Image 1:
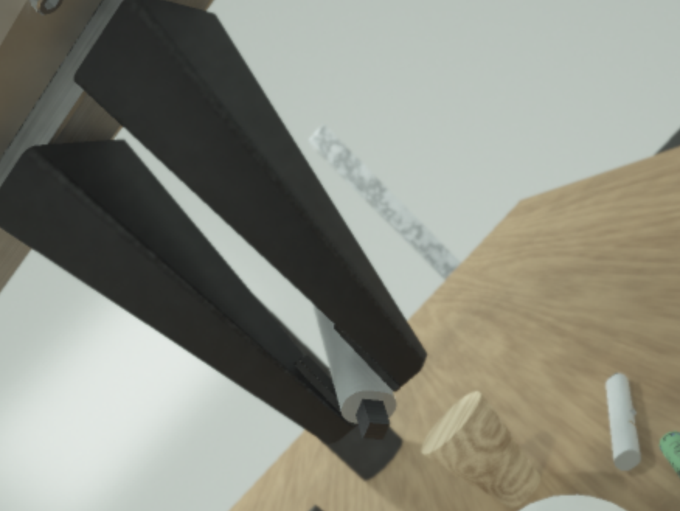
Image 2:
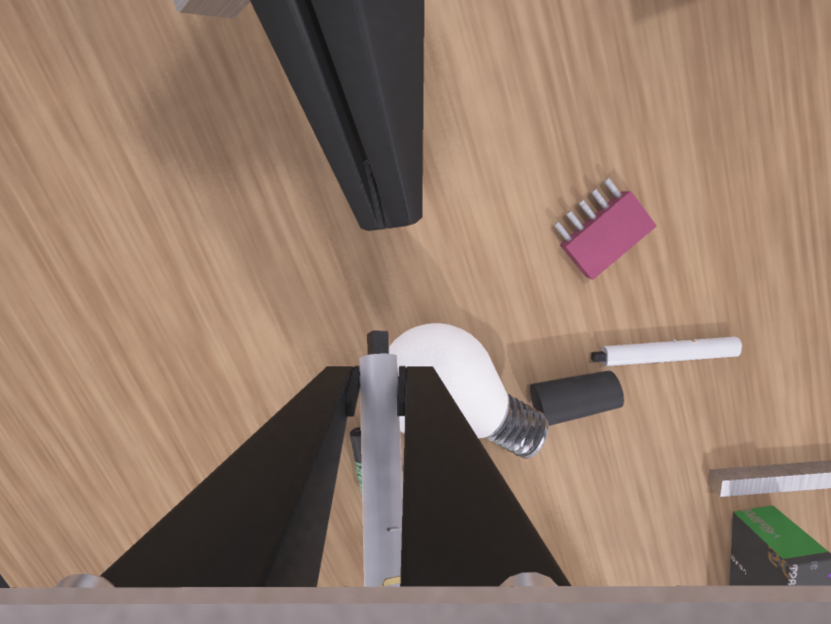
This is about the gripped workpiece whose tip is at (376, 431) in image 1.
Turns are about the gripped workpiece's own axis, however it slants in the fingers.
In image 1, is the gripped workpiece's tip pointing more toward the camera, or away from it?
toward
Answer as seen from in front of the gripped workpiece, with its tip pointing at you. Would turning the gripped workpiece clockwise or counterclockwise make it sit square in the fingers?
clockwise
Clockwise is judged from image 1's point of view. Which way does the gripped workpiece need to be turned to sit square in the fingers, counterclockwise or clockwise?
clockwise
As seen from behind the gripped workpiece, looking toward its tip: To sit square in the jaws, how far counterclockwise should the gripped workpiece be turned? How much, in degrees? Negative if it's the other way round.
24
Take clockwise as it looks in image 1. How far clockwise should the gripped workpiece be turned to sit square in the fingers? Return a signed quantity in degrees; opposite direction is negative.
24
